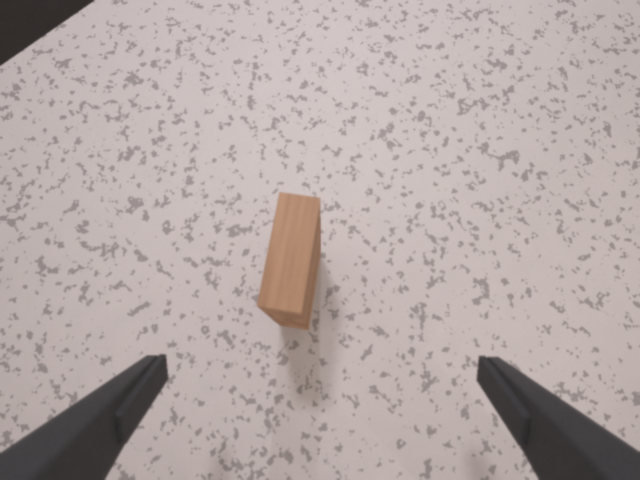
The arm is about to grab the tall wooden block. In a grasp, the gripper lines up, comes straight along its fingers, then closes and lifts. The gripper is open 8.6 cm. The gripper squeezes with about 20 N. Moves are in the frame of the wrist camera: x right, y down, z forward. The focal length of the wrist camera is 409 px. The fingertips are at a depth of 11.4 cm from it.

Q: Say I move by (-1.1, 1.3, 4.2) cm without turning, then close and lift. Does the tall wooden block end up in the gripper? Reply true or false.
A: false
